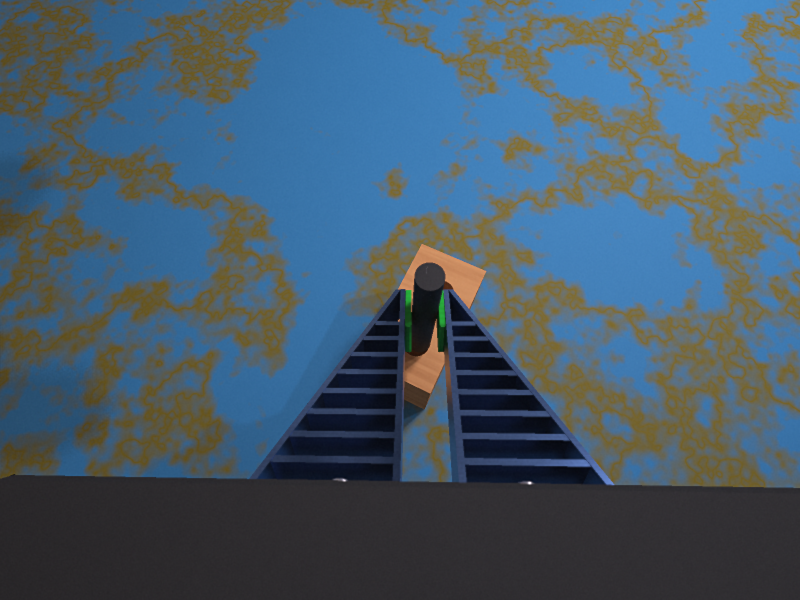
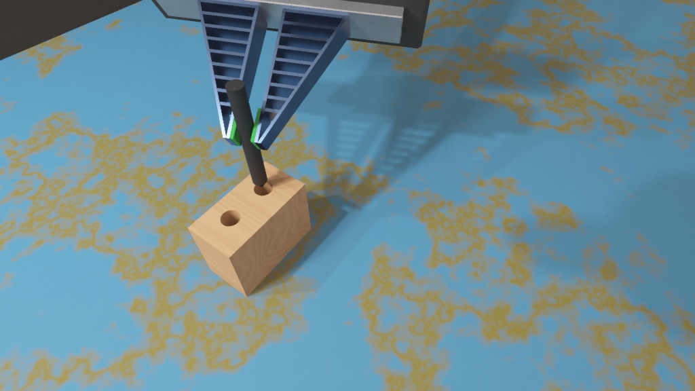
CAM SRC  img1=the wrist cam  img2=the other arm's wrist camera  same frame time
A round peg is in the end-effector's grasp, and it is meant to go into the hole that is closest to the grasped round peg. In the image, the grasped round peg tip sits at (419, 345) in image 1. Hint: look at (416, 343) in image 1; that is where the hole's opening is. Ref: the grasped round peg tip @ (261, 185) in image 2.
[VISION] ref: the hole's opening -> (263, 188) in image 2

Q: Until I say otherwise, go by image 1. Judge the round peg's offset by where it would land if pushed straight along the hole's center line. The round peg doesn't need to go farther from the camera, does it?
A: Yes, it does.
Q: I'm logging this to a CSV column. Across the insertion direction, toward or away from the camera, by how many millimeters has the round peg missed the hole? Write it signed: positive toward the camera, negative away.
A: 1
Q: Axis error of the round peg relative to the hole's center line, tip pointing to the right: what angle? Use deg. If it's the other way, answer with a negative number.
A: 0
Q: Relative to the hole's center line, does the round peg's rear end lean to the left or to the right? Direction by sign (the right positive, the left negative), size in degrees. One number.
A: 0
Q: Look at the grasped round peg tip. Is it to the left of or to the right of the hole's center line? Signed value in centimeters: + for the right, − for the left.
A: 0.1
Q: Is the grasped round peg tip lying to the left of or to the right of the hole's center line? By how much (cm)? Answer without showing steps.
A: Right, 0.1 cm
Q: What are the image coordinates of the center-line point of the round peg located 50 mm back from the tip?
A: (426, 301)
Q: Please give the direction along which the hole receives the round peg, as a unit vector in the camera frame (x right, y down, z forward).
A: [0.00, 0.37, 0.93]
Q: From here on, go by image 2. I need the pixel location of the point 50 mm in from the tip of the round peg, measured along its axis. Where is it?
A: (243, 117)
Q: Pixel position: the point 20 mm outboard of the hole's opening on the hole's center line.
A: (256, 164)
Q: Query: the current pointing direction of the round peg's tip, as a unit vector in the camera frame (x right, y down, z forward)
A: [0.01, 0.63, 0.78]
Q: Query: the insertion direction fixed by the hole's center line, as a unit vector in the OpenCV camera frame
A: [0.01, 0.63, 0.78]
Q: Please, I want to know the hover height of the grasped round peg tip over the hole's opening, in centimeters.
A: 0.1 cm
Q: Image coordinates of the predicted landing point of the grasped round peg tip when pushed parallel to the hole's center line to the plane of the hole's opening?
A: (261, 186)
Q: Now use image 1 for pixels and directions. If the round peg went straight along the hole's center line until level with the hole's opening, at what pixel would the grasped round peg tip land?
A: (419, 346)
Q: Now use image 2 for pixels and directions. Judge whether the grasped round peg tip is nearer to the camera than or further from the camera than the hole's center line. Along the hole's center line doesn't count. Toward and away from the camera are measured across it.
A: Further
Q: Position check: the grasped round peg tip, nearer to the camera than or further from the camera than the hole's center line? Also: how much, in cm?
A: Further, 0.2 cm
